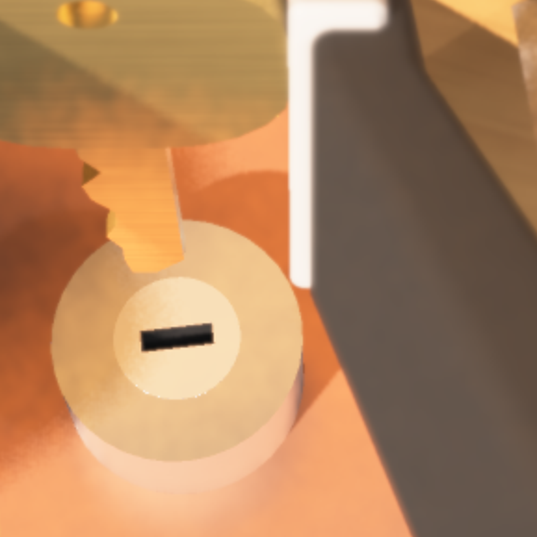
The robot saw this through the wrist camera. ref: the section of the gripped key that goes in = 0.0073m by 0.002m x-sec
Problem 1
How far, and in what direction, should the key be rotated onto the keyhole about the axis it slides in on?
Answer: 7 degrees counterclockwise

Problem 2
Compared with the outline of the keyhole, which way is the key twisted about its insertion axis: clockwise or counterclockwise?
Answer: It's twisted clockwise.

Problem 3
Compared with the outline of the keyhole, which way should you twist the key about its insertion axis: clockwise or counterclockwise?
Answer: Twist it counterclockwise.

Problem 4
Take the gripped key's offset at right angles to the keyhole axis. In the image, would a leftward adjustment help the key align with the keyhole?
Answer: No

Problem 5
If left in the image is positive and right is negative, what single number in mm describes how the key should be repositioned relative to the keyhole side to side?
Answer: -1 mm

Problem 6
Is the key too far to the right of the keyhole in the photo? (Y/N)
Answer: N

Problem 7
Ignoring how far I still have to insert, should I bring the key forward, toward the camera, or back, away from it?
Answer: I should bring it back.

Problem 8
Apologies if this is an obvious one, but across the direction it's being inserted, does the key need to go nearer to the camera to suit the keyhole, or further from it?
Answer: further
